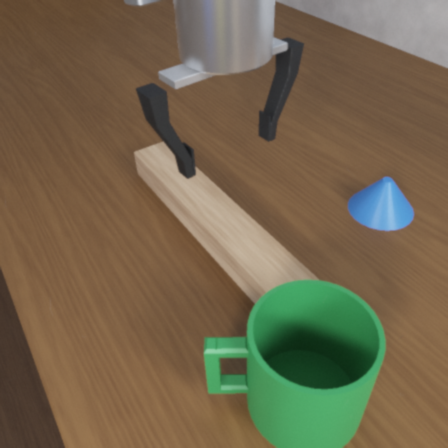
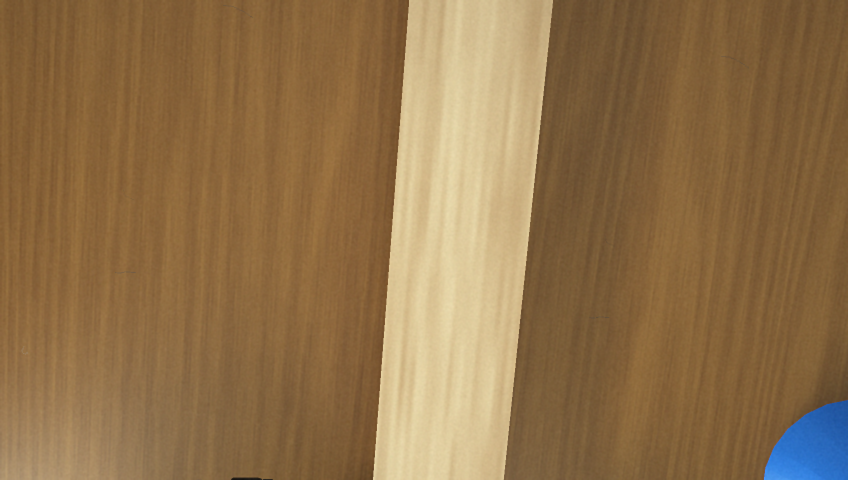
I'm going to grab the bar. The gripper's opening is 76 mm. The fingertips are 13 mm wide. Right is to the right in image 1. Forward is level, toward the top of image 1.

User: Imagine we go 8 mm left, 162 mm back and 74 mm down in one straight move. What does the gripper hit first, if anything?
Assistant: The mug
